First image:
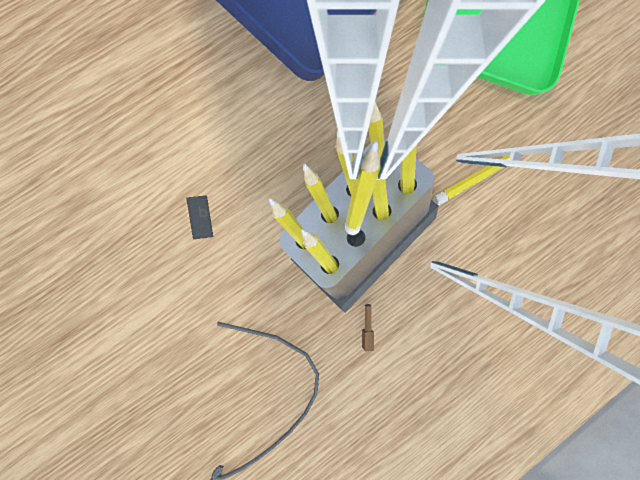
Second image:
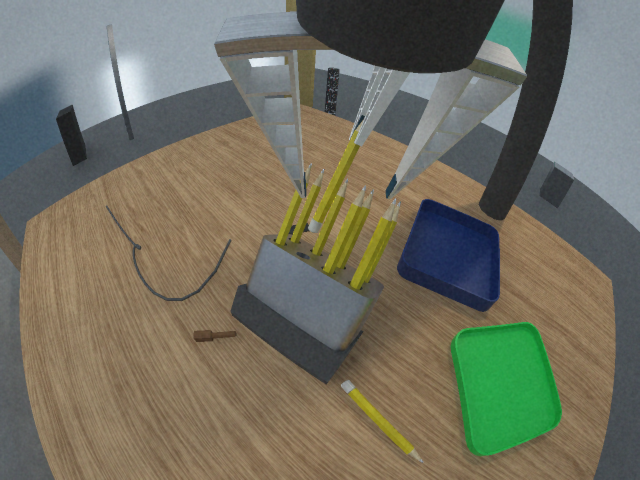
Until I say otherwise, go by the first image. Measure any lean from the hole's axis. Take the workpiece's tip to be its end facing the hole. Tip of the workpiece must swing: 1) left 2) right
2
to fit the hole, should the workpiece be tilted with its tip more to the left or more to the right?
right
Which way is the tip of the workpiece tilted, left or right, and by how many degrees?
Left, 11 degrees
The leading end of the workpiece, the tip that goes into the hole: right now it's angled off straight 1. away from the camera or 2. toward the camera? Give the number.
1
